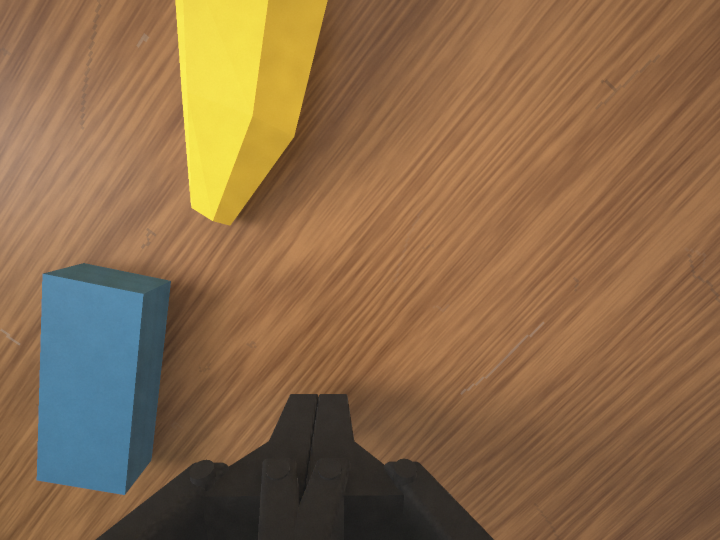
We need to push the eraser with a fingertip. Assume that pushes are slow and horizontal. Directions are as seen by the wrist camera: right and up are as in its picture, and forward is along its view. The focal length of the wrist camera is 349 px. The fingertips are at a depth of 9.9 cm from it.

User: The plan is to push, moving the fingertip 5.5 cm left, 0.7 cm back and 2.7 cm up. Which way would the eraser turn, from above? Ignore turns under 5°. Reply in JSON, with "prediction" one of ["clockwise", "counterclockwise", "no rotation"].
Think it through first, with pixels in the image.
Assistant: The push goes from (319, 419) to (106, 326).
In the image, it goes mostly left.
The center of mass is at (104, 379). Projected to the push's height, it's at (99, 383).
The push's line passes above the center of mass.
Pushing left, above the center of mass, turns it counterclockwise.
Answer: {"prediction": "counterclockwise"}
